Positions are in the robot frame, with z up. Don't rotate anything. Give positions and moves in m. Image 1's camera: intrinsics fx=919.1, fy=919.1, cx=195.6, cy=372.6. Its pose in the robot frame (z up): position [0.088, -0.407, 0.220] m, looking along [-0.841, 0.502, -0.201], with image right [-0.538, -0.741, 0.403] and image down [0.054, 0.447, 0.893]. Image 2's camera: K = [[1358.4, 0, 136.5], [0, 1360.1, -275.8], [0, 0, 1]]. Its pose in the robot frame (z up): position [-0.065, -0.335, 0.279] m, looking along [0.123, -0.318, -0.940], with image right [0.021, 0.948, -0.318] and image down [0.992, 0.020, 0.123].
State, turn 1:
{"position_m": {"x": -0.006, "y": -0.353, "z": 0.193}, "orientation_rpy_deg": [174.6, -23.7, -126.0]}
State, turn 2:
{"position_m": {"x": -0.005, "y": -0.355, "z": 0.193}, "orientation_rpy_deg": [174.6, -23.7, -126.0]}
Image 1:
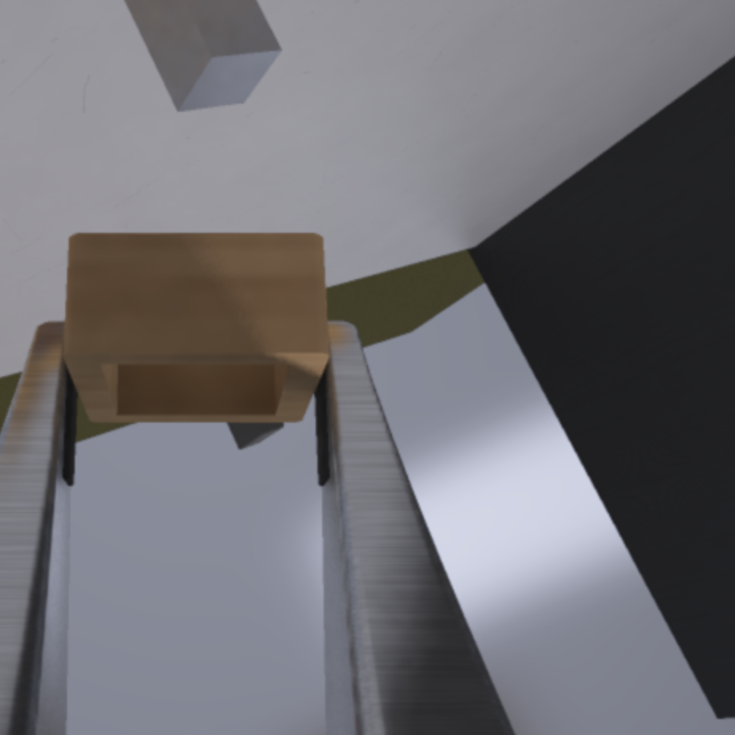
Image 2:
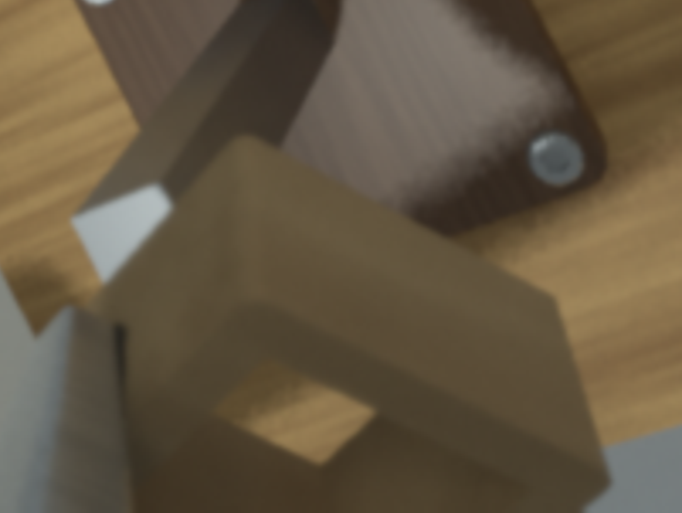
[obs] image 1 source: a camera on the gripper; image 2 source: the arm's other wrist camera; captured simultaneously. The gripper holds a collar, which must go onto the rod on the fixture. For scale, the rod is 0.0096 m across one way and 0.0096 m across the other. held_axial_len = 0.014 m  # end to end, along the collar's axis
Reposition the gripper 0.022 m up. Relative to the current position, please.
{"x": 0.000, "y": 0.000, "z": 0.022}
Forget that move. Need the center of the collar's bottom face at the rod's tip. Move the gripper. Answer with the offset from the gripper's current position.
{"x": 0.005, "y": -0.017, "z": -0.016}
